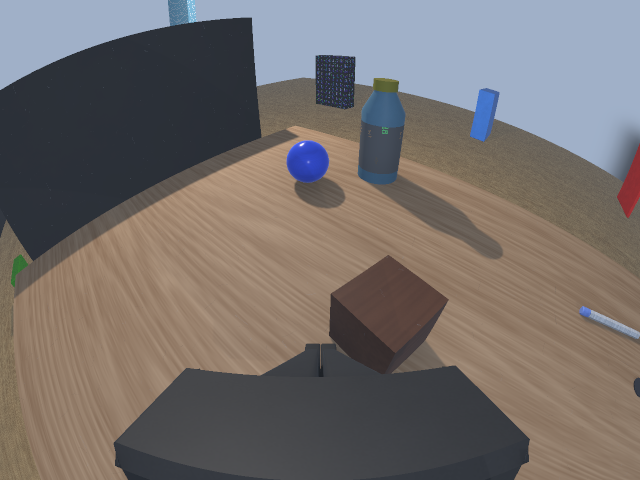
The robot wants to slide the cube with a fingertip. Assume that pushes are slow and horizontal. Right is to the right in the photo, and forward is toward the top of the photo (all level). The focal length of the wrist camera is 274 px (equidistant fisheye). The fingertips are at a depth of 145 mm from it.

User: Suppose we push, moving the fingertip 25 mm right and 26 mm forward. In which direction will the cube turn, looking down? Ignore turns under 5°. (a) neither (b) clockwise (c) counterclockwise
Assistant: b

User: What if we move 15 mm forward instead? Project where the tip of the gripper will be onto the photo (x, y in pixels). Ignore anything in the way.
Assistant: [320, 332]

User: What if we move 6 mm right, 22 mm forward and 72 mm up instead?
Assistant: [333, 231]

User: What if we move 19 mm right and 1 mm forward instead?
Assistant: [354, 353]

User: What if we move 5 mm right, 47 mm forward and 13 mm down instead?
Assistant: [328, 301]

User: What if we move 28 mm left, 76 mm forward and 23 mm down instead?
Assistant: [285, 279]

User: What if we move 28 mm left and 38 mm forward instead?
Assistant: [277, 301]

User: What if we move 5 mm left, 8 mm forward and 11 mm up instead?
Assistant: [310, 333]
